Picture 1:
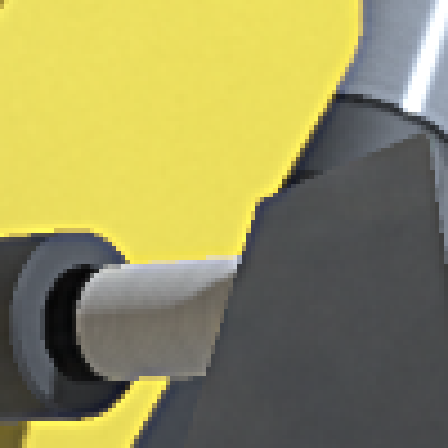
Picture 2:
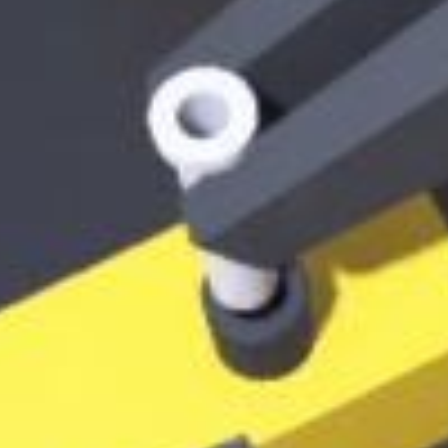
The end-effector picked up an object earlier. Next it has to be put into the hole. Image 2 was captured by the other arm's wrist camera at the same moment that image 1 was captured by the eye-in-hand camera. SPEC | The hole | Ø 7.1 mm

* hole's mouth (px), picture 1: (84, 324)
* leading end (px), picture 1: (117, 322)
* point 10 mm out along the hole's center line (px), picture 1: (205, 316)
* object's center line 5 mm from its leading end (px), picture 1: (177, 319)
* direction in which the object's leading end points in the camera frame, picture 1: [-0.78, 0.14, 0.62]
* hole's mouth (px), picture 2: (254, 289)
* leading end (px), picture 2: (243, 278)
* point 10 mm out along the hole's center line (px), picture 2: (243, 245)
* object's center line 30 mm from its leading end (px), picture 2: (206, 129)
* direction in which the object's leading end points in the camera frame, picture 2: [0.04, 0.30, 0.95]
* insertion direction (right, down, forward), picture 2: [0.04, 0.30, 0.95]
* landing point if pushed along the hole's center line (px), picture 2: (245, 286)
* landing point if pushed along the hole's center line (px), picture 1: (96, 324)
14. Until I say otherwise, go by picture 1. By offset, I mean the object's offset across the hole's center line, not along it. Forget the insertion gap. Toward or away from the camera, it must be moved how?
Toward the camera
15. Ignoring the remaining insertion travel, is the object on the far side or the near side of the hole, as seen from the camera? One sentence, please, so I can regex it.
It is on the far side.
